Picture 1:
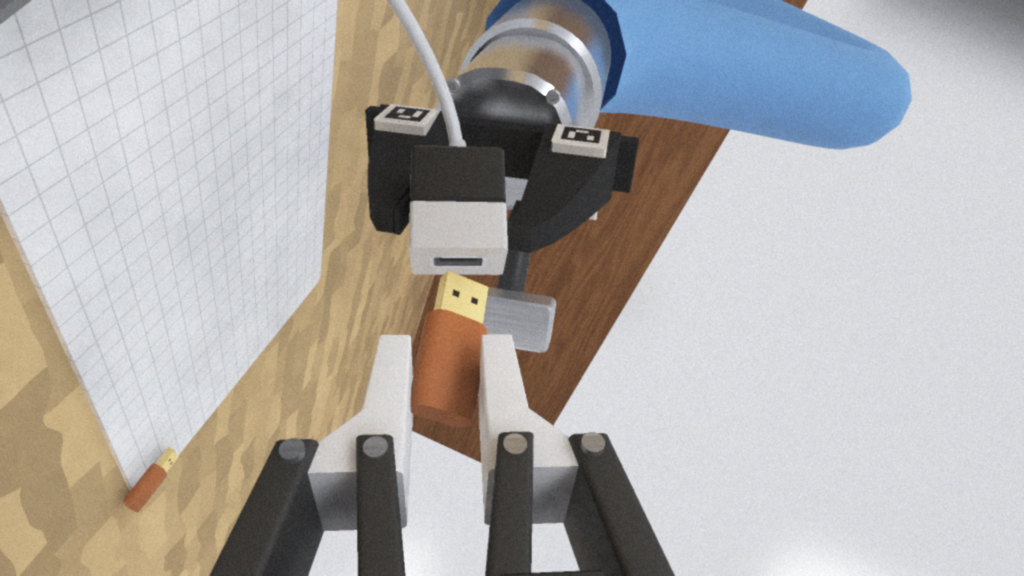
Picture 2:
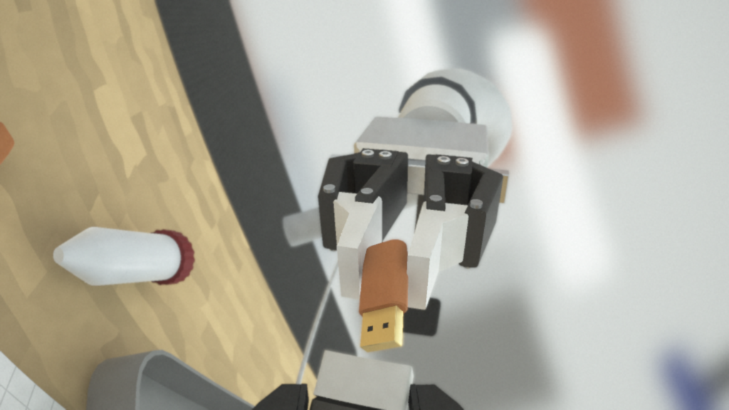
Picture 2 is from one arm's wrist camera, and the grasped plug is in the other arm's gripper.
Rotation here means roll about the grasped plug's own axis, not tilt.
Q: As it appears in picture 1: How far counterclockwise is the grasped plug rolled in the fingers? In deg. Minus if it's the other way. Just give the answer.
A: -26

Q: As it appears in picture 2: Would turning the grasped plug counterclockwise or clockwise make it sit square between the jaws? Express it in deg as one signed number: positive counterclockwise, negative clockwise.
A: -26
